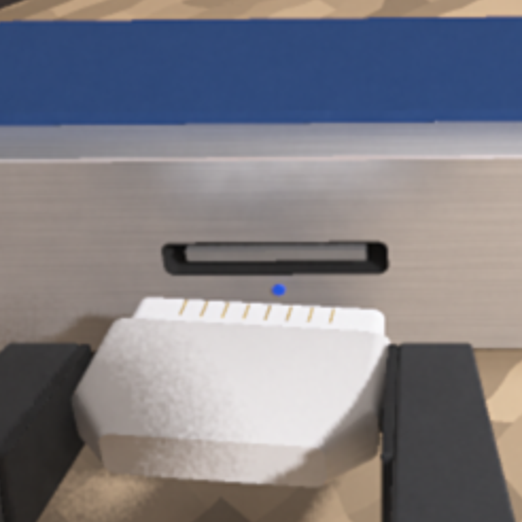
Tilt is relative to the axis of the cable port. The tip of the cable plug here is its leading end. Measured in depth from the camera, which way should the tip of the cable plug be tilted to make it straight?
Toward the camera

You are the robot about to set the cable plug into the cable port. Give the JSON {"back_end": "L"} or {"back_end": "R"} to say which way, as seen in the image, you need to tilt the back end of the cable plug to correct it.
{"back_end": "R"}

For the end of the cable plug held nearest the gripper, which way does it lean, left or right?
left

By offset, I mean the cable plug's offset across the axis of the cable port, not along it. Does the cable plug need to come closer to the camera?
No.

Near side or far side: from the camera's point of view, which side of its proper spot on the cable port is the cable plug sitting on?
Near side

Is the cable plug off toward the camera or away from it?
toward
